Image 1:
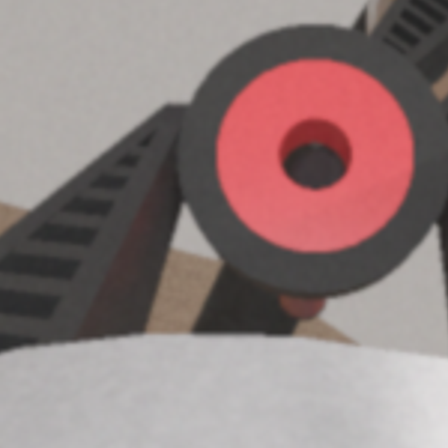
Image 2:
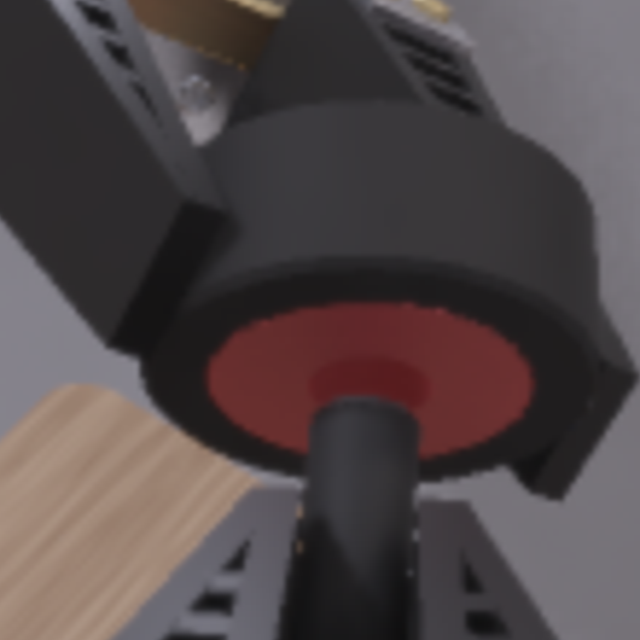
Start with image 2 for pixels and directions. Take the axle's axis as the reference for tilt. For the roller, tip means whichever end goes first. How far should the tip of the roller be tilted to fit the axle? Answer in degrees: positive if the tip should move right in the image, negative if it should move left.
-3°
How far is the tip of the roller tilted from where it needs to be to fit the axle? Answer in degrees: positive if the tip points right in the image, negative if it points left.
+3°
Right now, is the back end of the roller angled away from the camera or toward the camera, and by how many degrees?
Away from the camera, 5 degrees
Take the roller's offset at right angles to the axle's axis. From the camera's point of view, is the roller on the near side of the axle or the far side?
The far side.
